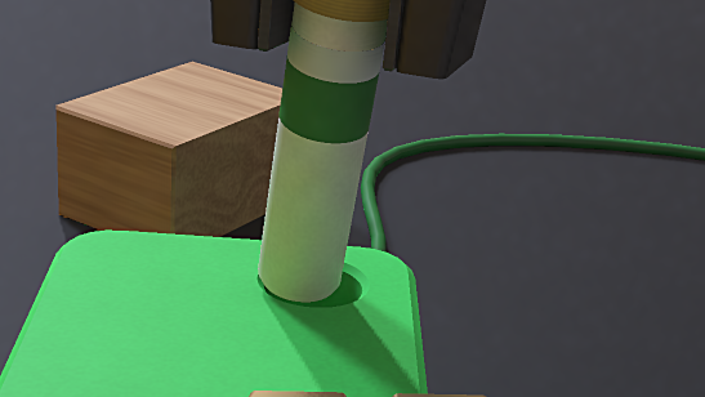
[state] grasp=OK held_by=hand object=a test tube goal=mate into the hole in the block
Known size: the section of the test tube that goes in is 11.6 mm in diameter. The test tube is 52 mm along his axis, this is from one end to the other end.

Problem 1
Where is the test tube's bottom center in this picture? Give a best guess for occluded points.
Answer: (298, 279)
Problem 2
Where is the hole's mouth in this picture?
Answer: (313, 280)
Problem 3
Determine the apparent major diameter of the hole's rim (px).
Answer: 99
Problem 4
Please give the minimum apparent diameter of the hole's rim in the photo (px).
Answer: 45
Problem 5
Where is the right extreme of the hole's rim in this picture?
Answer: (362, 284)
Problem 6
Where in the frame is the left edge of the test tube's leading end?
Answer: (261, 274)
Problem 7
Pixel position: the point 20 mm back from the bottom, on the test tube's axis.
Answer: (318, 156)
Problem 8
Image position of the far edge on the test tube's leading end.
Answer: (300, 258)
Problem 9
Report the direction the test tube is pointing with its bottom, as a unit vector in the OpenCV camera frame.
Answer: [-0.17, 0.81, 0.57]
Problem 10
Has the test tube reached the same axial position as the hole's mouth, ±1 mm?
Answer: Yes
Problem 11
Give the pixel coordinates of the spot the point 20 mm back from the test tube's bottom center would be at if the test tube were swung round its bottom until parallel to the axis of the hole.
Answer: (307, 145)
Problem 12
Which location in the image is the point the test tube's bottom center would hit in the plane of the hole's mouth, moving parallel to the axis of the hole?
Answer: (298, 285)
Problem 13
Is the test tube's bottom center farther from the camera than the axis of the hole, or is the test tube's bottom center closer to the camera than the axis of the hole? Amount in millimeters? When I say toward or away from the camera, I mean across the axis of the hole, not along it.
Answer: 1.9 mm closer
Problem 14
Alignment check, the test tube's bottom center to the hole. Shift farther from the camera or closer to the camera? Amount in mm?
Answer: 1.9 mm farther
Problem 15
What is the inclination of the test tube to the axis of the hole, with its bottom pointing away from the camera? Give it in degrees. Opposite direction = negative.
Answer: 8
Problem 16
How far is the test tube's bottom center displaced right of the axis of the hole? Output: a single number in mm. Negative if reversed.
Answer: -2.1
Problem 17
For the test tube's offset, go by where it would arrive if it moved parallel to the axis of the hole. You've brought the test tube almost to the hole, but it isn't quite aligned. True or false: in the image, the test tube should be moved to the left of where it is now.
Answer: False
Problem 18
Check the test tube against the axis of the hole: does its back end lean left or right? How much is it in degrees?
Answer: 4 degrees right
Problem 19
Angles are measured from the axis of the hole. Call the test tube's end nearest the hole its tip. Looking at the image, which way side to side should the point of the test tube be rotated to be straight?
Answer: Right
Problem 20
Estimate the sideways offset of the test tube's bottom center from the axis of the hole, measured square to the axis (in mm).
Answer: 2.8
